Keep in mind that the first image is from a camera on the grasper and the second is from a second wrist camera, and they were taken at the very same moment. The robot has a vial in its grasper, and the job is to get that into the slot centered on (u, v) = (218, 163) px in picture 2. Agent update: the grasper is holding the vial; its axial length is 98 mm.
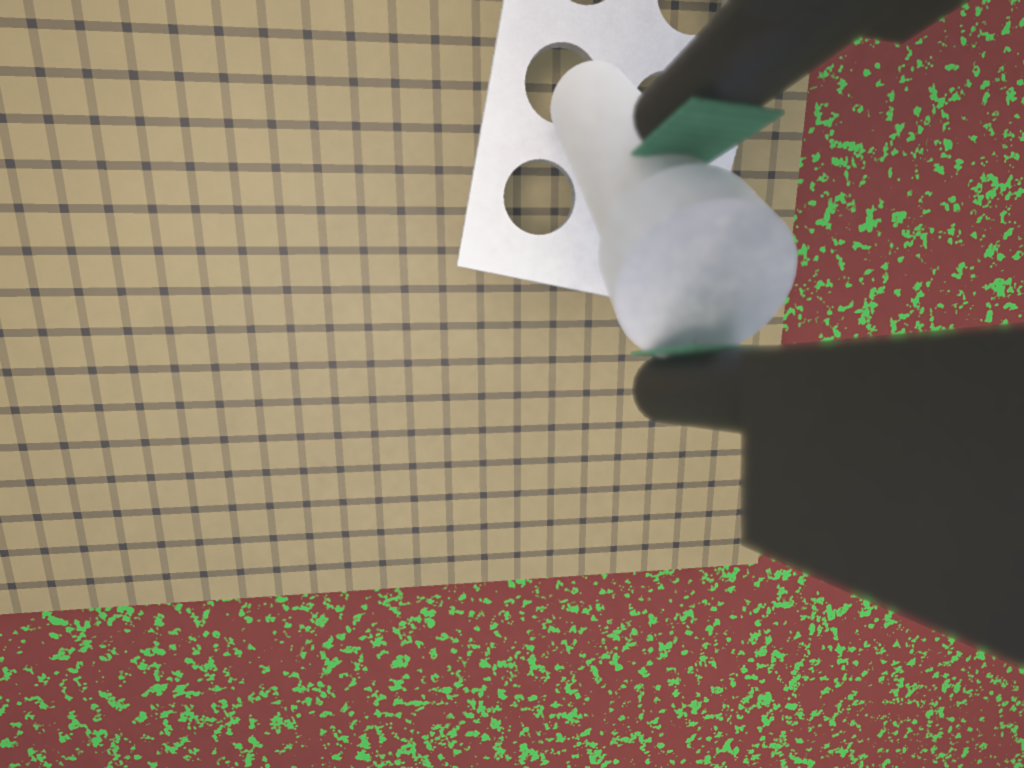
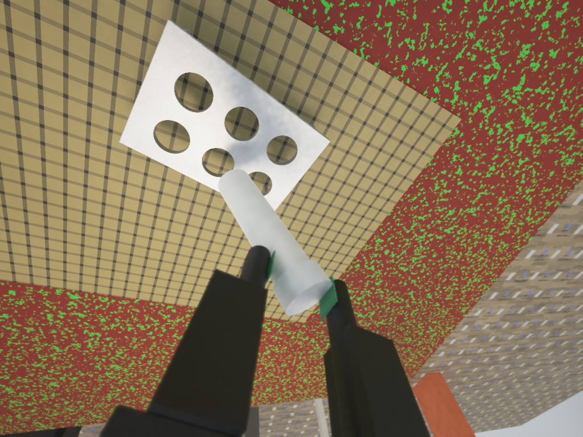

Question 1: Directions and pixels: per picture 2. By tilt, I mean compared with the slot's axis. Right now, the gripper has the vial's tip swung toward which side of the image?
Left
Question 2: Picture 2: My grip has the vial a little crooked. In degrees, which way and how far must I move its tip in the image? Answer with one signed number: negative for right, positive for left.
-26°
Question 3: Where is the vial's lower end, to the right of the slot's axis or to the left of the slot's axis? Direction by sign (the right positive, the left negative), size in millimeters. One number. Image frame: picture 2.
12.4
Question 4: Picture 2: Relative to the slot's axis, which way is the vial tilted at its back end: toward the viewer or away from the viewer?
away
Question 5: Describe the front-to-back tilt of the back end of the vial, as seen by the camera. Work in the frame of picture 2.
Leaning away from the camera
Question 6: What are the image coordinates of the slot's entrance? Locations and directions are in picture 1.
(562, 83)
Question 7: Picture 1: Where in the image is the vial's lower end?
(590, 105)
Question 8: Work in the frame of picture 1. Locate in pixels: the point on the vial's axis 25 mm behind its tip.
(608, 134)
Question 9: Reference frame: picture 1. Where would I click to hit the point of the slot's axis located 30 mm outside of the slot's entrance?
(583, 54)
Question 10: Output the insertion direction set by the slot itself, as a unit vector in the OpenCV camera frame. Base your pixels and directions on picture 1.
[-0.12, -0.23, 0.97]
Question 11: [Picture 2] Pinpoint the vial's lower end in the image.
(233, 182)
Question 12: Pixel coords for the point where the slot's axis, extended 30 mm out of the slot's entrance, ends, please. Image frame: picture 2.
(214, 181)
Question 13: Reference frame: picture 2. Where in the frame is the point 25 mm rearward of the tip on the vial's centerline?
(248, 204)
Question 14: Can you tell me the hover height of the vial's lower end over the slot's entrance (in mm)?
27.6
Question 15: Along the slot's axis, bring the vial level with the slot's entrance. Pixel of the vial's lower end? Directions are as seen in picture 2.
(234, 165)
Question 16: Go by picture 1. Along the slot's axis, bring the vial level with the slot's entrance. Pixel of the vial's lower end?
(570, 124)
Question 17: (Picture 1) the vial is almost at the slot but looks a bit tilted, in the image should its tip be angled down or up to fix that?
its tip should be angled down.
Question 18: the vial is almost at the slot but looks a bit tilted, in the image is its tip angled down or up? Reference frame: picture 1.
its tip is angled up.
